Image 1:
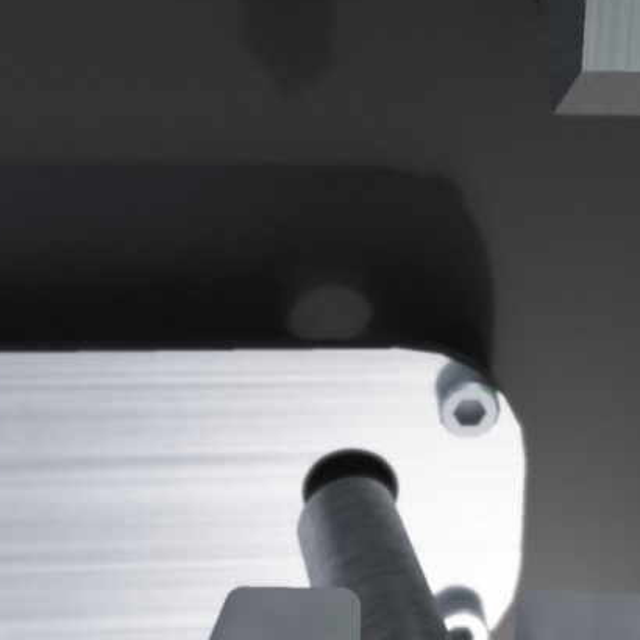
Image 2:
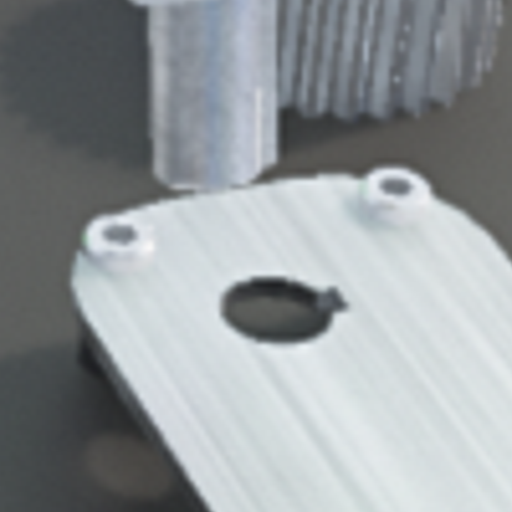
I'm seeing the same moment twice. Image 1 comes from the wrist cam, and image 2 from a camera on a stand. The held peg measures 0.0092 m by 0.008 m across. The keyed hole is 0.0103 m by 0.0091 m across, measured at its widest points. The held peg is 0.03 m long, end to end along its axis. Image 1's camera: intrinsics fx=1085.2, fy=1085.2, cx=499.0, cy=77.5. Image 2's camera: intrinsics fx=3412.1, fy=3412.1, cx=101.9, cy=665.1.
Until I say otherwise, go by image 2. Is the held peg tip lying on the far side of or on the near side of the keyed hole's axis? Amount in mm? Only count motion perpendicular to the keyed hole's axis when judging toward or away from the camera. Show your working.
Image 2: leading end at [207, 172], keyed hole at [276, 310]
Image 1: leading end at [346, 519], keyed hole at [350, 490]
Let g be the gap along the axis, d the offset away from image 2's camera, and s the offset to the right in image 2
s ≈ -6.4 mm
In image 2 it looks 9.4 mm out along the axis: 0.81 g + 0.58 d + 0.01 s = 9.4
In image 1 it looks -0.3 mm across the axis (right is positive): 0.9 d - 0.44 s = -0.3
Solving: g = 14.2 mm, d = -3.5 mm
So: near side, 3.5 mm

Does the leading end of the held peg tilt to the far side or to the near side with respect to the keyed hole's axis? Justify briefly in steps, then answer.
If it were straight, the held peg would be seen about 57° from end-on
It's seen about 68° from end-on
Its back end leans 68 - 57 = 11° to the far side, so its leading end points to the near side
So: near side

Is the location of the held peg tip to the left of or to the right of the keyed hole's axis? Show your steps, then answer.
Leading end at [207, 172], keyed hole at [276, 310]
Gap along the axis ≈ 14.1 mm
Pushed straight in, it lands at [190, 326]
Its miss has a component of 83.6 px left
Scale that way ≈ 12.98 px/mm
Offset = 83.6 / 12.98 = 6.4 mm
So: left

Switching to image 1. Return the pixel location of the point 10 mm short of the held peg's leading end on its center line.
[375, 604]

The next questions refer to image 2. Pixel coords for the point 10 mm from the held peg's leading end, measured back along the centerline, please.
[204, 43]

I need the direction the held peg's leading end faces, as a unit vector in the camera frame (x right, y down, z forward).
[0.03, 0.87, 0.50]

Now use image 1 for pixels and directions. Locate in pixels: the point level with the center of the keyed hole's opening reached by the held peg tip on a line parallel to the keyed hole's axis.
[351, 420]
